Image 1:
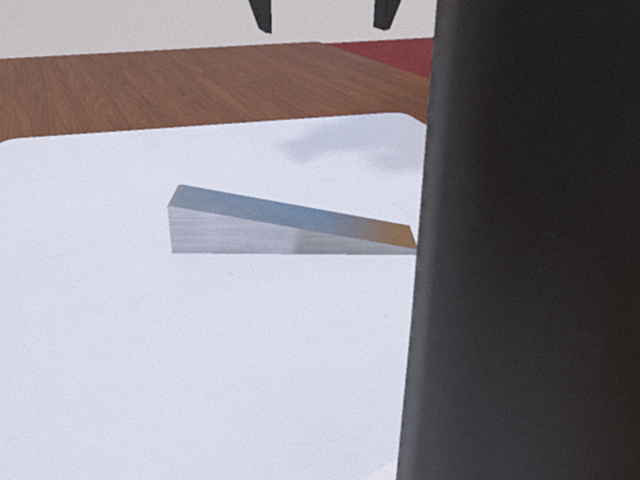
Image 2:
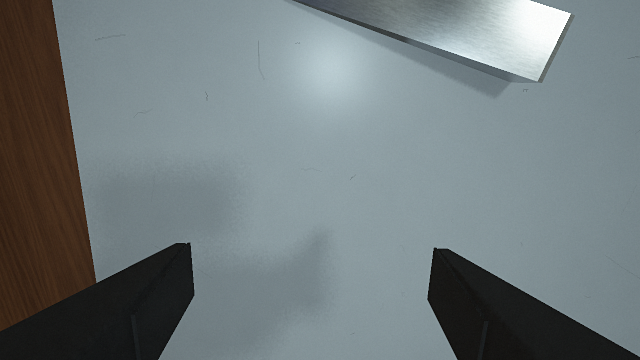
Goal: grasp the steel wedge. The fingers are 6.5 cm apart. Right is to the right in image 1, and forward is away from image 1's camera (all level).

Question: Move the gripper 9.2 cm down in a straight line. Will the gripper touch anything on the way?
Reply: Yes
